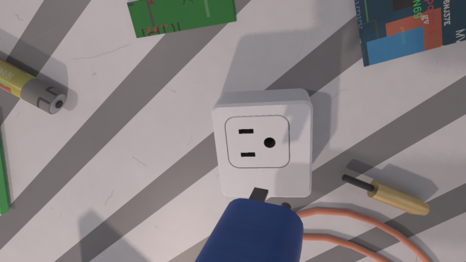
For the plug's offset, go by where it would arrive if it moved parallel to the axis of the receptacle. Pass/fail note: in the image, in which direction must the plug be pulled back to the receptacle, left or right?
Left

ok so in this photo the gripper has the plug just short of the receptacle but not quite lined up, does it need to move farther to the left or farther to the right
farther to the left

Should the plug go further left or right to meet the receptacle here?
left

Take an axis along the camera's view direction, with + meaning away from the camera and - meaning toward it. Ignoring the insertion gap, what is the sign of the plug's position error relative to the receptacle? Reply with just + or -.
+

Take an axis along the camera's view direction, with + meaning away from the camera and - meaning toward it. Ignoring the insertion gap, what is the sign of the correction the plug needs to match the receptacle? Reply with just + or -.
-

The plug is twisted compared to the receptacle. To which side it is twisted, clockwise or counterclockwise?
Clockwise

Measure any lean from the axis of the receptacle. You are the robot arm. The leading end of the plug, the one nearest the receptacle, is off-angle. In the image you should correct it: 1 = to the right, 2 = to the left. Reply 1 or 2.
2
